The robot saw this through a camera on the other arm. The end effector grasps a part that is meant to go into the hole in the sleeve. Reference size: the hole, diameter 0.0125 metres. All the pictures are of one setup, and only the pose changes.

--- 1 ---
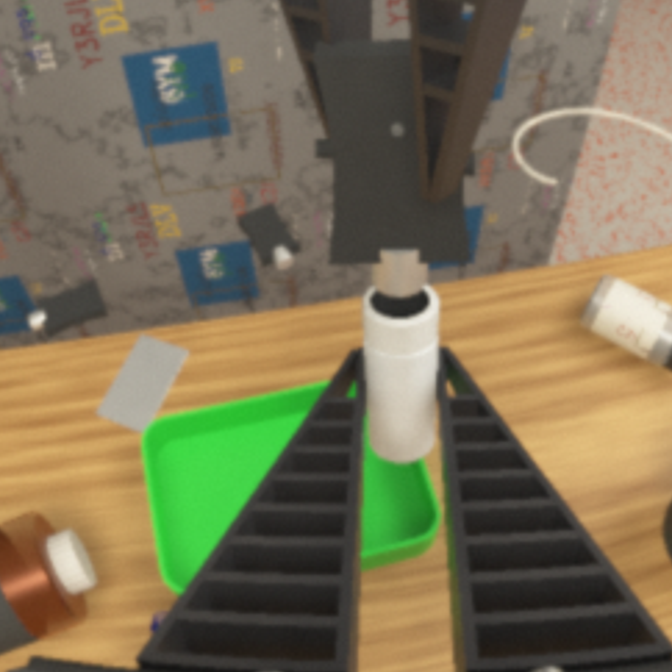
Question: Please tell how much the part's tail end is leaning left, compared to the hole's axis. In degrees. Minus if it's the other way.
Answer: 0

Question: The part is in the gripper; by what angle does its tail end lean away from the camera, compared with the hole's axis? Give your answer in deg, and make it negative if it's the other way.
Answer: 0

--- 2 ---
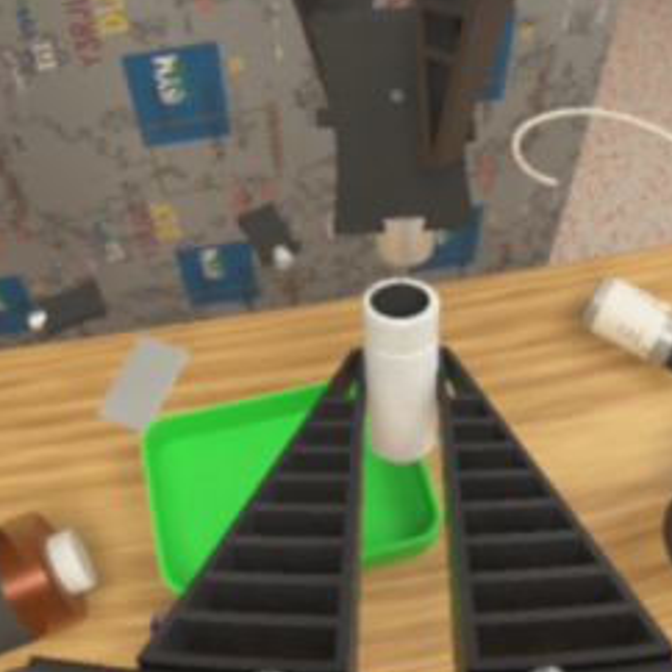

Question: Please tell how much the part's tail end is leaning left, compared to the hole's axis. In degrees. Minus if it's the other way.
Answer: +2

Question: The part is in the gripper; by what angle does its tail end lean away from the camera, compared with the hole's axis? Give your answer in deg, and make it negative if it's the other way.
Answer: 0

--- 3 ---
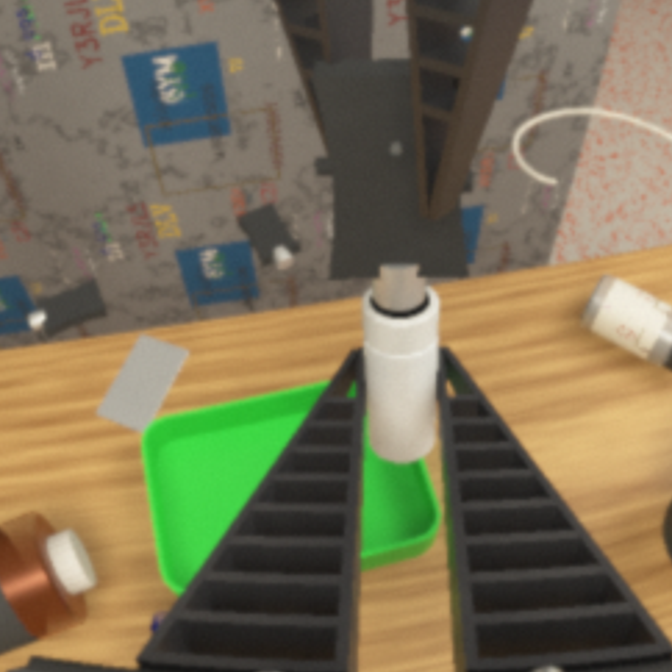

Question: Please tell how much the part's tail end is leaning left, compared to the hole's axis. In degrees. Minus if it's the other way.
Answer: 0

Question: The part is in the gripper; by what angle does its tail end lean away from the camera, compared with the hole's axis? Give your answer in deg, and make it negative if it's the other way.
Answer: 0
